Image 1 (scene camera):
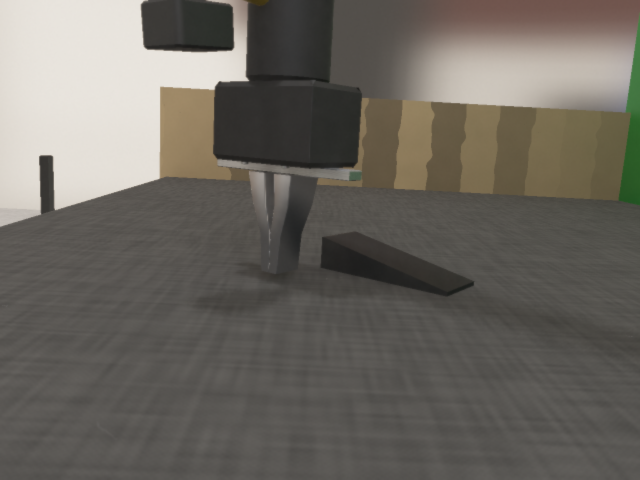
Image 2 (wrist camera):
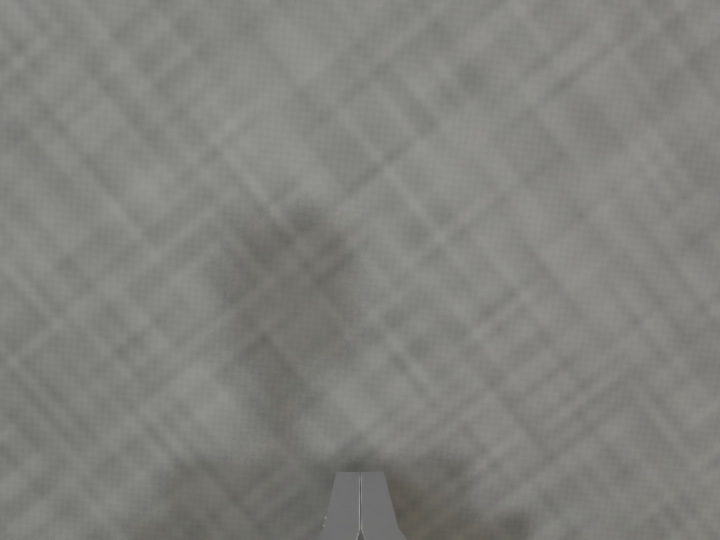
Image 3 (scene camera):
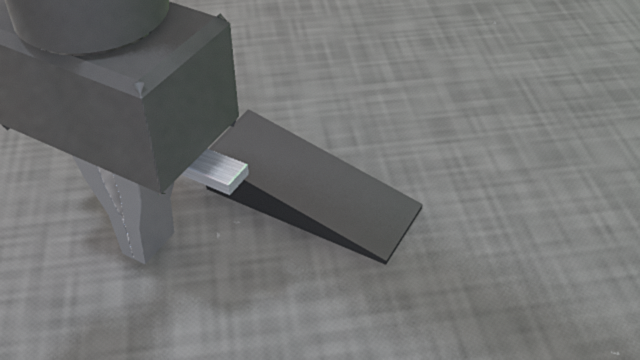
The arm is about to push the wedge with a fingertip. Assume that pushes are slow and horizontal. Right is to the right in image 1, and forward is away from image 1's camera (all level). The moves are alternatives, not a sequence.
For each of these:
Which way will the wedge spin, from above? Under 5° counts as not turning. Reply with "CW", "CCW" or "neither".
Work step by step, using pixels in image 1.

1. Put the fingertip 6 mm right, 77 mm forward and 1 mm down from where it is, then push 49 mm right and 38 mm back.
Center of mass: (379, 262)
Path: (294, 248) to (360, 262)
Looking along the push, its line passes 2 mm right of the center of mass.
That leaves almost no lever to turn it.
Answer: neither

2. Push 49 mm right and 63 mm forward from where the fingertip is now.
Center of mass: (379, 262)
Path: (279, 269) to (349, 254)
Looking along the push, its line passes 36 mm left of the center of mass.
Pushing on the left turns it clockwise.
Answer: CW

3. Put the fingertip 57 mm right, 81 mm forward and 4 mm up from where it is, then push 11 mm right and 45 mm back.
Center of mass: (379, 262)
Path: (358, 245) to (378, 257)
Looking along the push, its line passes 1 mm left of the center of mass.
The fingertip meets that side 52° from head-on, so it slides along it, and the force ends up right of the center of mass.
That turns it counterclockwise.
Answer: CCW

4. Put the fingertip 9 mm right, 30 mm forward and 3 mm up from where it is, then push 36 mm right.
Center of mass: (379, 262)
Path: (295, 256) to (346, 258)
Looking along the push, its line passes 1 mm left of the center of mass.
The fingertip meets that side 51° from head-on, so it slides along it, and the force ends up left of the center of mass.
That turns it clockwise.
Answer: CW

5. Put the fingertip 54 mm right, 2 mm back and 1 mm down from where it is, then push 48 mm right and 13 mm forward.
Center of mass: (379, 262)
Path: (361, 275) to (430, 275)
Looking along the push, its line passes 27 mm right of the center of mass.
Pushing on the right turns it counterclockwise.
Answer: CCW

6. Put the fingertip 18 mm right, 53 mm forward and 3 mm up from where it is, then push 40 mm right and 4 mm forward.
Center of mass: (379, 262)
Path: (308, 250) to (361, 252)
Looking along the push, its line passes 28 mm left of the center of mass.
Pushing on the left turns it clockwise.
Answer: CW
